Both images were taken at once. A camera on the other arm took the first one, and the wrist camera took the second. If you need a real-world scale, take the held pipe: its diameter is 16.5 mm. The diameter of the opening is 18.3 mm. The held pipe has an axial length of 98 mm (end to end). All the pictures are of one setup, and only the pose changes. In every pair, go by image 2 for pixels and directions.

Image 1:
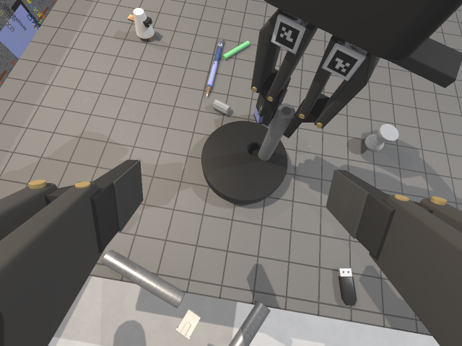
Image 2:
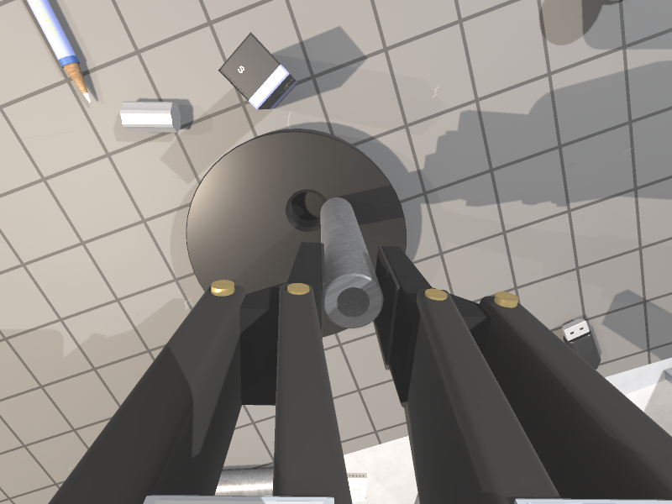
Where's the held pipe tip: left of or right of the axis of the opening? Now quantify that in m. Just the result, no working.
Right, 0.0146 m
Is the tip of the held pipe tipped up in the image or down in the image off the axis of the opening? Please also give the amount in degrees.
Down, 1°
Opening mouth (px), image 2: (307, 210)

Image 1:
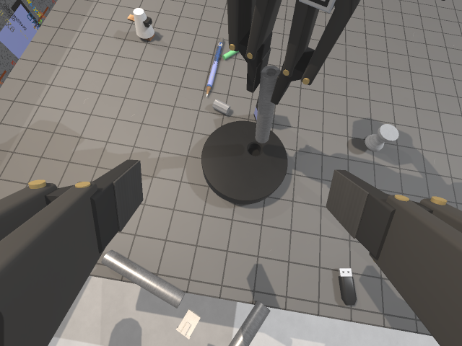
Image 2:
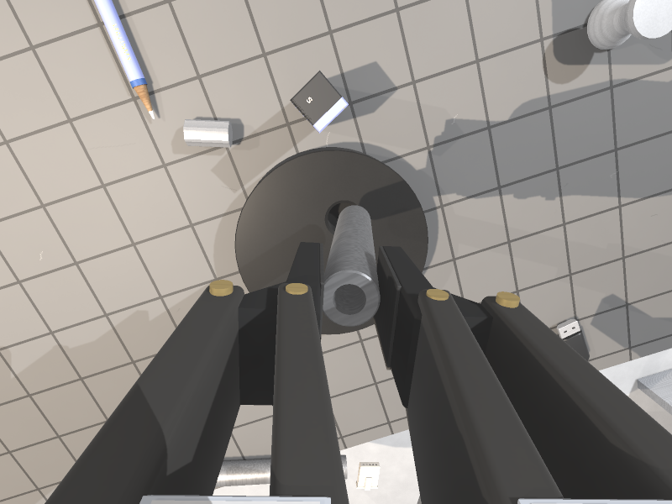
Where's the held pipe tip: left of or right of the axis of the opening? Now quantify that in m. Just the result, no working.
Right, 0.0027 m
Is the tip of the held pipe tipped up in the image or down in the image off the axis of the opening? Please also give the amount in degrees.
Down, 2°
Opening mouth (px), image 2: (344, 219)

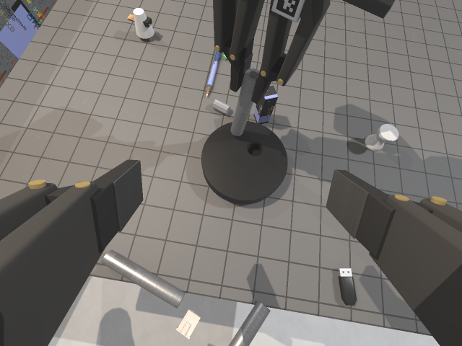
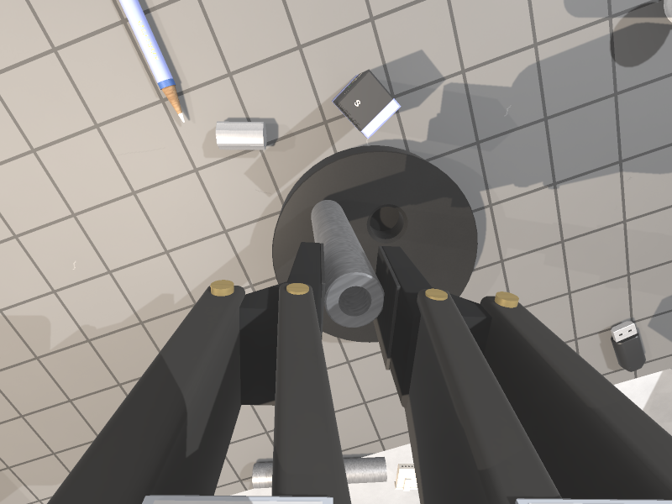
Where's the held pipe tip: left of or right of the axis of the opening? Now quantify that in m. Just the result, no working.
Left, 0.0282 m
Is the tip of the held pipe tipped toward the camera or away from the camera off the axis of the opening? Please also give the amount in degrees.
Away, 2°
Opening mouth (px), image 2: (387, 224)
